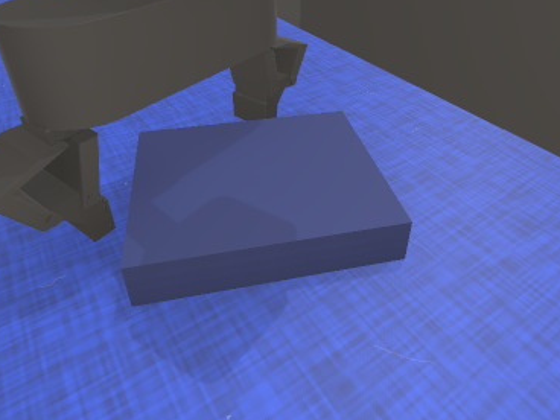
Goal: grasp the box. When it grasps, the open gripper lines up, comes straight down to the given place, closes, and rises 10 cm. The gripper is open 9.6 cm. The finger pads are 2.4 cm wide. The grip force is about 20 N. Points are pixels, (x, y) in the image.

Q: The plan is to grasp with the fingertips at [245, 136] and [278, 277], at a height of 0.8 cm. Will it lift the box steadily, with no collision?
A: Yes.
